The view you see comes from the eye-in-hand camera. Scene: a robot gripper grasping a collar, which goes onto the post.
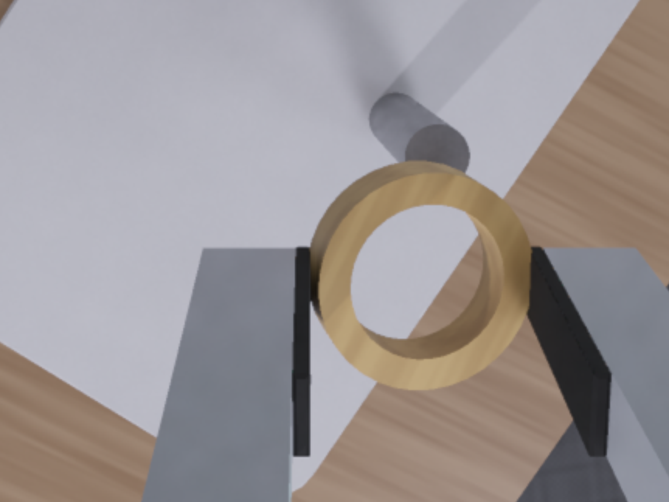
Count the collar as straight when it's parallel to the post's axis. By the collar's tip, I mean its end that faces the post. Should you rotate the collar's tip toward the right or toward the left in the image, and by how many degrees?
Toward the right, 8°

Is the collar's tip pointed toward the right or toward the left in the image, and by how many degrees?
Toward the left, 8°

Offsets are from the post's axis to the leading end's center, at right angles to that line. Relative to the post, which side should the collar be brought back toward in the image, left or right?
Right

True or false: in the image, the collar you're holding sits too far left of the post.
True

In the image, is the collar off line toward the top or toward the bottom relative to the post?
Toward the bottom

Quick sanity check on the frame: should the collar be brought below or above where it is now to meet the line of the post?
Above
